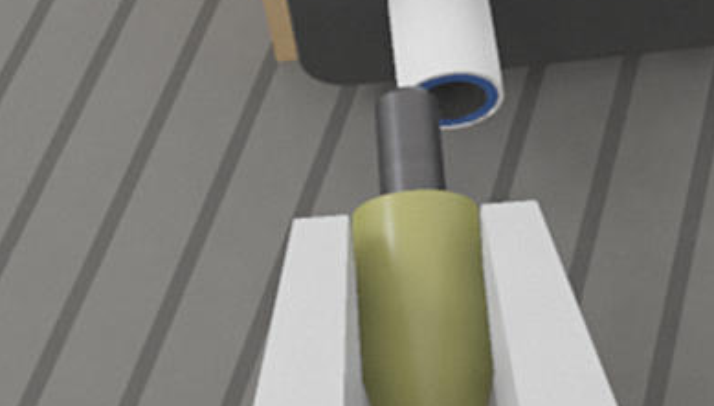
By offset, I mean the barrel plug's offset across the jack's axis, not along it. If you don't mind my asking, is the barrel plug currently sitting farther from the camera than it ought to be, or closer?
closer
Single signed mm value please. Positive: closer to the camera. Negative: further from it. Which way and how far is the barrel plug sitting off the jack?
4.7
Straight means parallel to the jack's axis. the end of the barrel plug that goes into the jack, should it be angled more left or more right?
left
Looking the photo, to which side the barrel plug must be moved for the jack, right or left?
Right
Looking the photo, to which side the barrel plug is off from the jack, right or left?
Left
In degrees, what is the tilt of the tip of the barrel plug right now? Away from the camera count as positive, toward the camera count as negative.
-6°
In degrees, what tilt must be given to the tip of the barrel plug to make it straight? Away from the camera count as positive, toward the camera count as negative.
+6°
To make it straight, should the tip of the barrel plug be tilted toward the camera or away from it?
The tip should be tilted 6° away from the camera.
